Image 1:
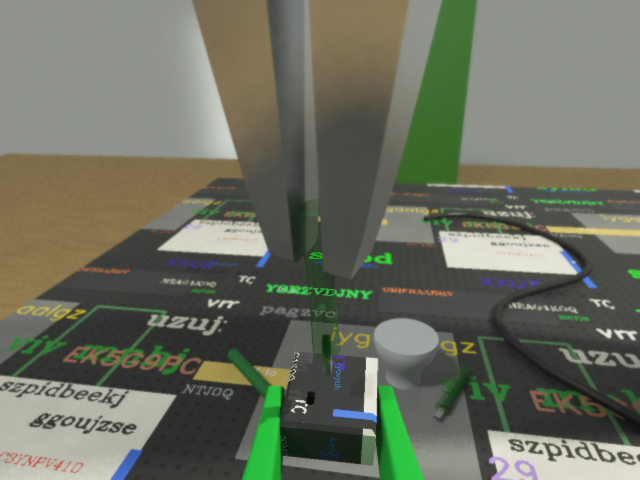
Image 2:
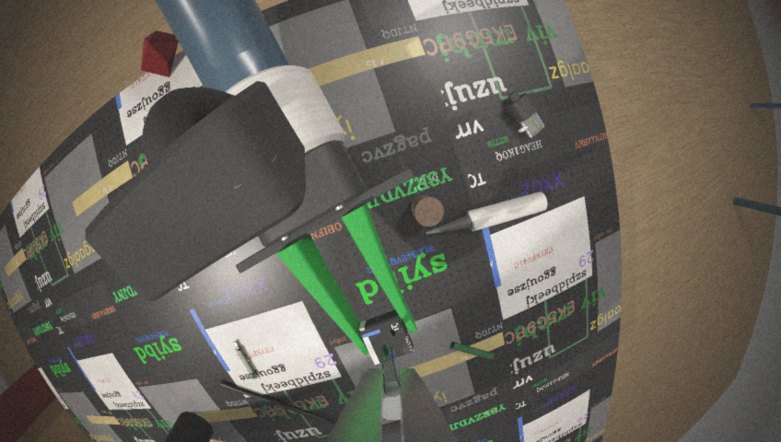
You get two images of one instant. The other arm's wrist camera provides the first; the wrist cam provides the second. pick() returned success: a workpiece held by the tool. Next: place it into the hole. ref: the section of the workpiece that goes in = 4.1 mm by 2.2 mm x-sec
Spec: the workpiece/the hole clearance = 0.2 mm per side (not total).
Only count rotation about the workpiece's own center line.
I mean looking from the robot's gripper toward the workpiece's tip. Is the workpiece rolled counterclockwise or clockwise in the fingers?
counterclockwise
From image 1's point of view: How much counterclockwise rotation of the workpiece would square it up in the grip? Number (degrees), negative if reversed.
-23.6
